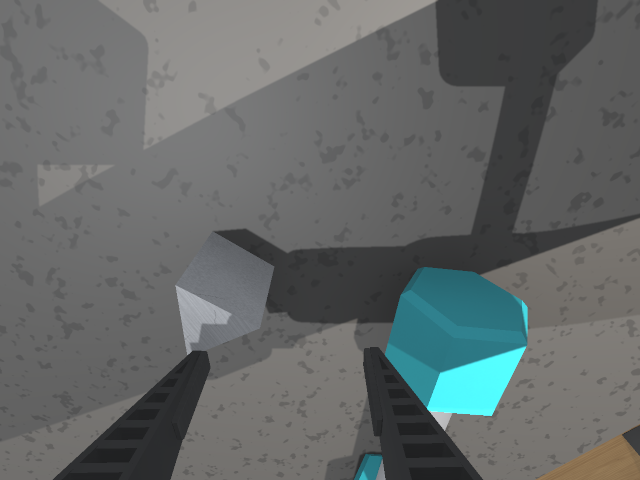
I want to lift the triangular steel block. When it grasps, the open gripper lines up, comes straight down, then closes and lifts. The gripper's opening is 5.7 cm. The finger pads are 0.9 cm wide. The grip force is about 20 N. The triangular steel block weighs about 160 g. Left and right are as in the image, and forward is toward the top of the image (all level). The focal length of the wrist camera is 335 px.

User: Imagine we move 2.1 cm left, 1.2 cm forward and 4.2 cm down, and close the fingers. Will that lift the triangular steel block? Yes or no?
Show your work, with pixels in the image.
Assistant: Open fingertips: [186, 270] and [308, 268]
Their height above the table: 0.4 cm
Way in: clear.
The fingers overlap it by 4.0 cm from their tips.
Width at the pads: 2.7 cm
Once gripped, the pads press on it head-on.
Weight: about 160 g
Center of mass: [223, 290], 0.6 cm horizontally from the middle of where it's gripped
The pads can hold that.
Answer: Yes
